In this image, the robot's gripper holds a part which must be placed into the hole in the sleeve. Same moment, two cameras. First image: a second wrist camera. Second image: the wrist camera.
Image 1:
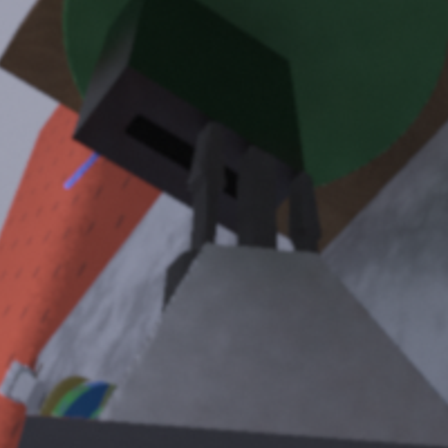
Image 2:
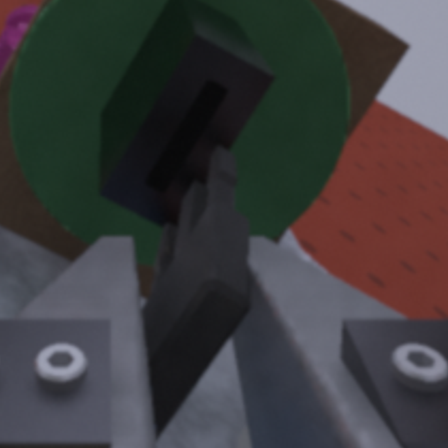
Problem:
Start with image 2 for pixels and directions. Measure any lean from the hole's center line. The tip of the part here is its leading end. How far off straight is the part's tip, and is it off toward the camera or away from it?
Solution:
3°, away from the camera

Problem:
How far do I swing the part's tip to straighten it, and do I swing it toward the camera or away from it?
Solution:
3°, toward the camera

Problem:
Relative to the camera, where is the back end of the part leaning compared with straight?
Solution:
Toward the camera

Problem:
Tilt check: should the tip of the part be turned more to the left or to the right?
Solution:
left

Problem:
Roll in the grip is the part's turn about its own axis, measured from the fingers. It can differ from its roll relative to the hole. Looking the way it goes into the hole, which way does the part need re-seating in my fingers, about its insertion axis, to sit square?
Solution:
Counterclockwise

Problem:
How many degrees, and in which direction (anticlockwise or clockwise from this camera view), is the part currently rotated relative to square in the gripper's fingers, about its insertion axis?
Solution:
29°, clockwise

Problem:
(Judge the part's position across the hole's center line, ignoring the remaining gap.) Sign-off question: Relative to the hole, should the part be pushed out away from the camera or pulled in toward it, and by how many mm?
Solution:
In toward the camera, 11.9 mm

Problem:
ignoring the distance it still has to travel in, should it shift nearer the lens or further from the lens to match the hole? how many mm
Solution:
nearer the lens, 11.9 mm
